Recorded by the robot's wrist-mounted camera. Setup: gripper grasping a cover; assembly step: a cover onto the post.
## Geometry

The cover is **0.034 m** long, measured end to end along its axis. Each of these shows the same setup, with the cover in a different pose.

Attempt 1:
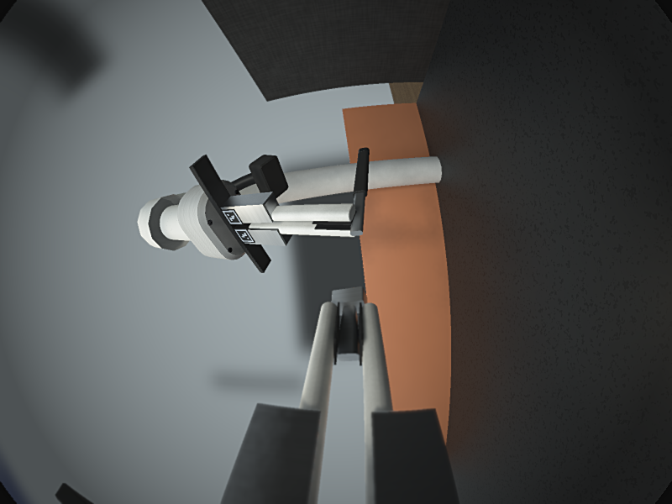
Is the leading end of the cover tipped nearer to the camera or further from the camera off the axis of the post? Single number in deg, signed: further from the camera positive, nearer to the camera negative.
1
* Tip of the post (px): [356, 233]
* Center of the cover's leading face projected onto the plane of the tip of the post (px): [356, 233]

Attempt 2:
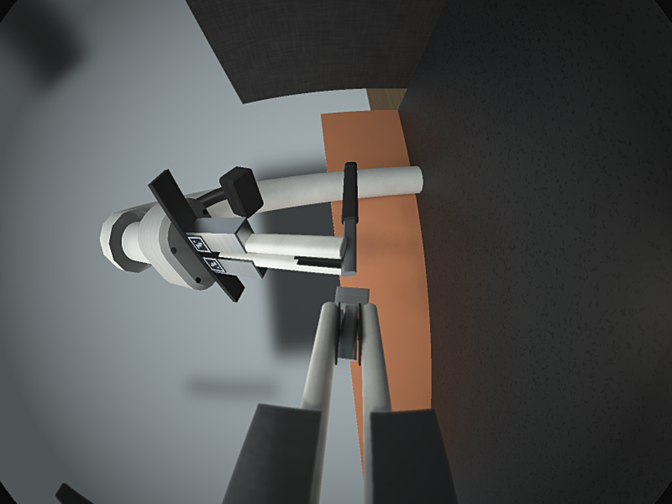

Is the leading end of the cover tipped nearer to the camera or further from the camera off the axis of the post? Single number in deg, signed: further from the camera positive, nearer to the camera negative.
-15
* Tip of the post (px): [348, 274]
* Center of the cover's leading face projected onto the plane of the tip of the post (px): [353, 275]

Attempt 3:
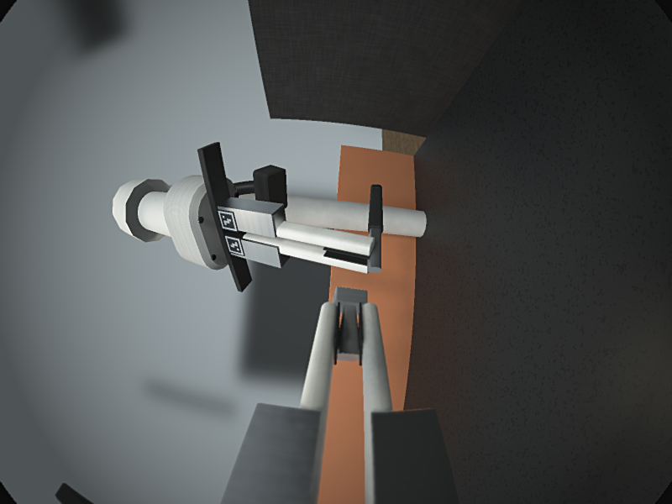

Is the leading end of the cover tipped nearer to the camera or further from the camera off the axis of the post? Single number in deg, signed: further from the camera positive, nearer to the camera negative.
-9
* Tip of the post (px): [374, 269]
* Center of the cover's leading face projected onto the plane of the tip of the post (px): [353, 268]

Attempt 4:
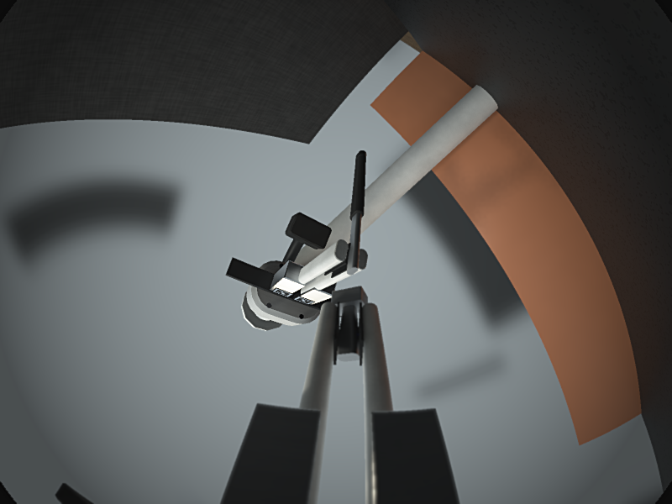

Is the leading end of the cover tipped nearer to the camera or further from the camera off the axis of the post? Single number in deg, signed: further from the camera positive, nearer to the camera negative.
5
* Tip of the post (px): [352, 271]
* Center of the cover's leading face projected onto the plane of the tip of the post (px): [352, 271]

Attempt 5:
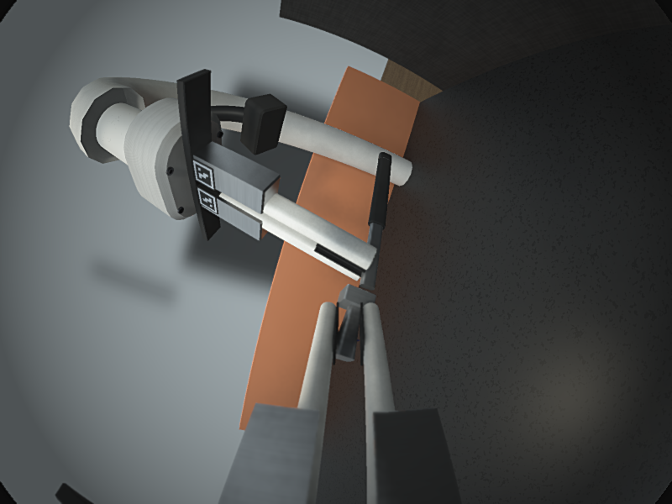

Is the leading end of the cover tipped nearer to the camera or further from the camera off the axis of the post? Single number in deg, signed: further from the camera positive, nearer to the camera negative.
1
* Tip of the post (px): [367, 287]
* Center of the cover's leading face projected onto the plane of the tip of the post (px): [359, 284]

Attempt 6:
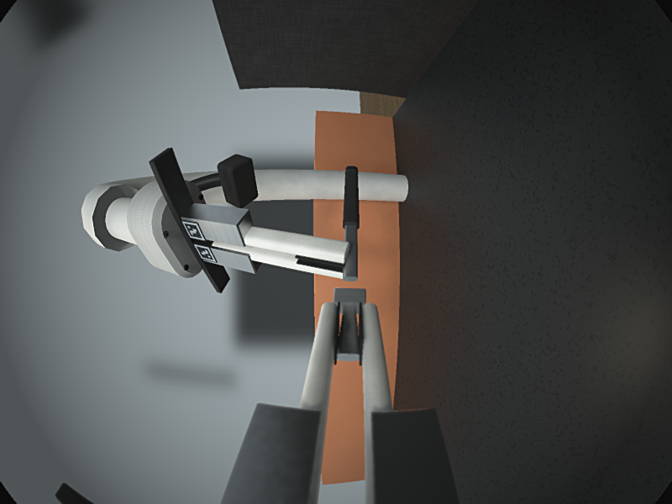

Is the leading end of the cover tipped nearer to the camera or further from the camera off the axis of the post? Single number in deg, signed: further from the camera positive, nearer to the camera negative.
0
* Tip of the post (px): [350, 279]
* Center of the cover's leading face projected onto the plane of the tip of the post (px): [350, 279]

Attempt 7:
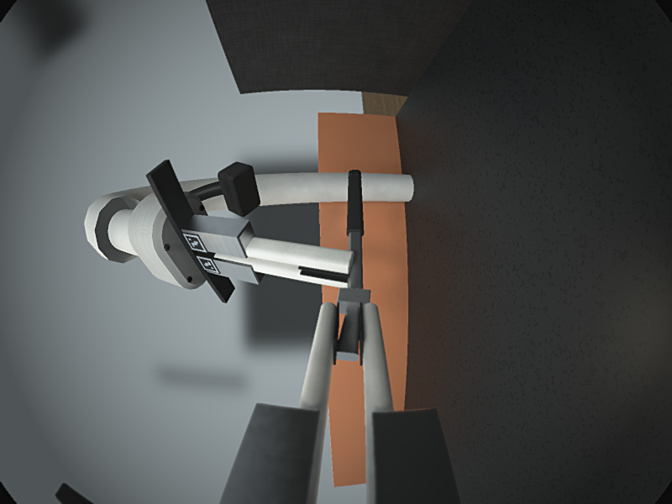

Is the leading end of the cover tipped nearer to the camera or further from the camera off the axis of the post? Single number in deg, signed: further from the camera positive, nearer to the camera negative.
2
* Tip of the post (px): [355, 289]
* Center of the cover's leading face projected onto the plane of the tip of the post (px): [355, 289]

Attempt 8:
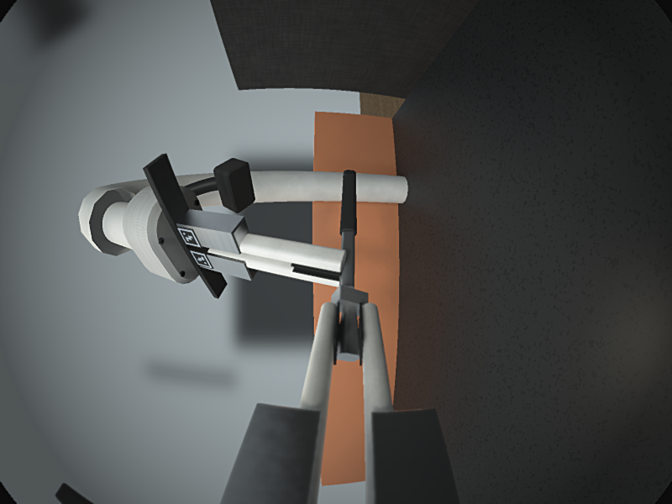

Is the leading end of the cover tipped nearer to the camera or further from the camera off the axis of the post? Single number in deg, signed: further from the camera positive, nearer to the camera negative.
0
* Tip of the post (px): [346, 288]
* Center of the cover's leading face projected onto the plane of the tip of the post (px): [349, 286]
